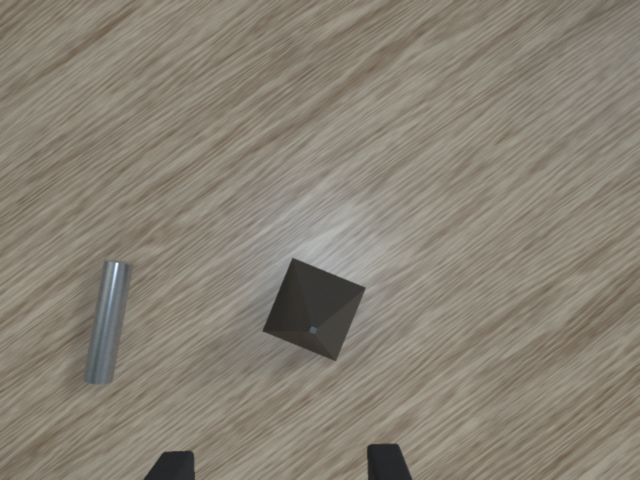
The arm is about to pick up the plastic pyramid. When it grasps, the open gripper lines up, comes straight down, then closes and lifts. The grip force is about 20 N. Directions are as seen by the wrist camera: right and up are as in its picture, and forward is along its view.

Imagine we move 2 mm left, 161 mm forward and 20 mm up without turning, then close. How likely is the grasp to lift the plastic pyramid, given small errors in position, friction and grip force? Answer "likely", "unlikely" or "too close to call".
unlikely

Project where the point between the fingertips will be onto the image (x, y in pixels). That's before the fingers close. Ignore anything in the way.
[299, 299]

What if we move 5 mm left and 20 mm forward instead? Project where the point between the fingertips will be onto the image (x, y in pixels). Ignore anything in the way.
[267, 436]

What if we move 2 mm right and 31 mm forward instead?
[297, 422]
